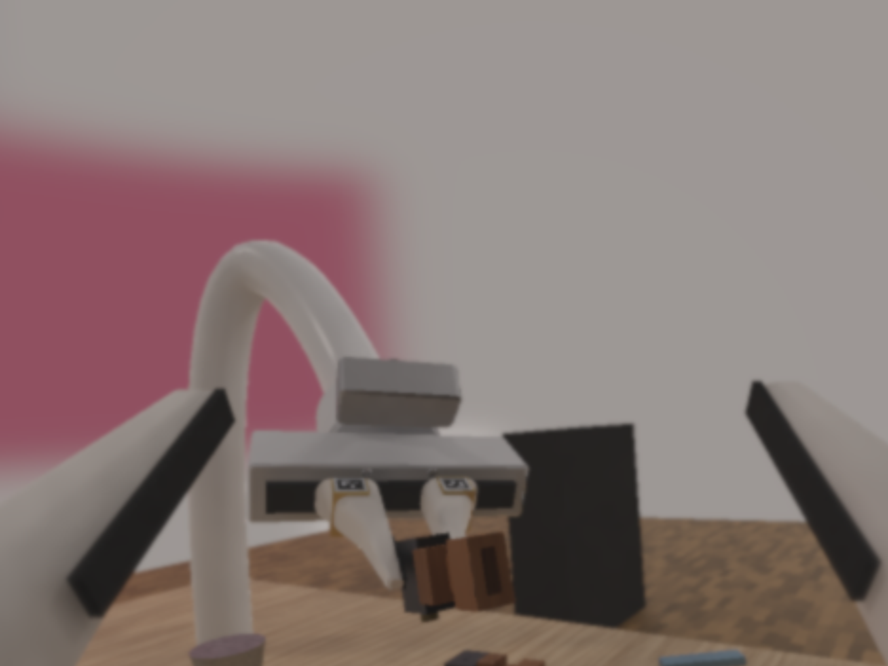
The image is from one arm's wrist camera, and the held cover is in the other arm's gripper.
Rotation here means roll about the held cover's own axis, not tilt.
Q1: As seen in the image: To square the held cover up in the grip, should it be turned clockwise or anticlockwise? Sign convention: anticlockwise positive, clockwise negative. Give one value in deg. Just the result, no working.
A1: -7
